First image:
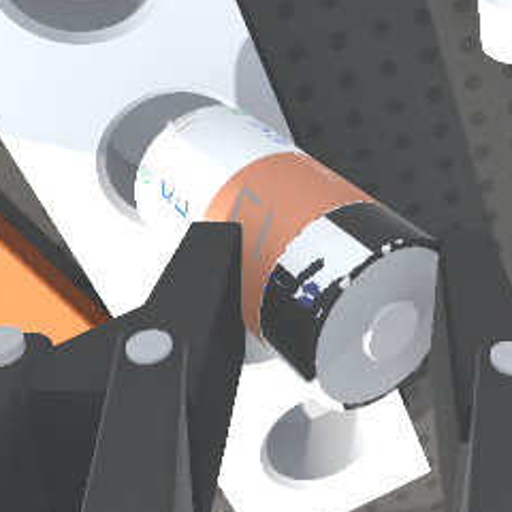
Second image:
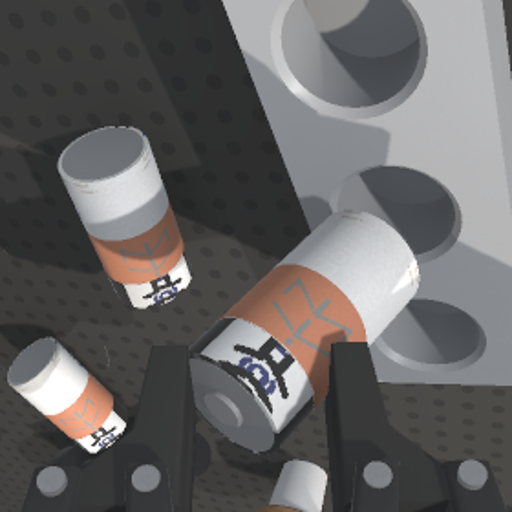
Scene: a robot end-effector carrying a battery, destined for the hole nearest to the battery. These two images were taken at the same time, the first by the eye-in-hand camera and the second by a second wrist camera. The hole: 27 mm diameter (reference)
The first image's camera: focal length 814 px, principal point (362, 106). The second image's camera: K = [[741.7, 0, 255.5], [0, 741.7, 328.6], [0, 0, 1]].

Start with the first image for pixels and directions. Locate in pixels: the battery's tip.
(204, 174)

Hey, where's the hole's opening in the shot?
(180, 161)

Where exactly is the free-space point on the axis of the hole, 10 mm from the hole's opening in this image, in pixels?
(185, 187)

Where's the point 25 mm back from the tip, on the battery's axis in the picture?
(283, 239)

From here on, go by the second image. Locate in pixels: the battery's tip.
(369, 258)

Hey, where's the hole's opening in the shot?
(393, 218)

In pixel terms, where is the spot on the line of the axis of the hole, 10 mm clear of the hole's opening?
(385, 248)

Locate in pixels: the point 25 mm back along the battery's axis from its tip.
(302, 326)

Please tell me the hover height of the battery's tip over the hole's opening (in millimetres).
11.0

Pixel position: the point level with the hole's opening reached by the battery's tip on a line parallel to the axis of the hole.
(378, 225)

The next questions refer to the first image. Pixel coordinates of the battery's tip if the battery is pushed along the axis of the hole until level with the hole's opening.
(197, 146)

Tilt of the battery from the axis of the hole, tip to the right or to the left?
left

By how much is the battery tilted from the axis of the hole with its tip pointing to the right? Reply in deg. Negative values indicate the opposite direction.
-22

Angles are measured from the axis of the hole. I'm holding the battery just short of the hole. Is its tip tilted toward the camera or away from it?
Toward the camera.

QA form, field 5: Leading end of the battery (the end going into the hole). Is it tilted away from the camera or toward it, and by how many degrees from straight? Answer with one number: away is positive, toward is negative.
-3°

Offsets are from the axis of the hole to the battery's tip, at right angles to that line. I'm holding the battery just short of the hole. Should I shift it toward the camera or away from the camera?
I should shift it away from the camera.
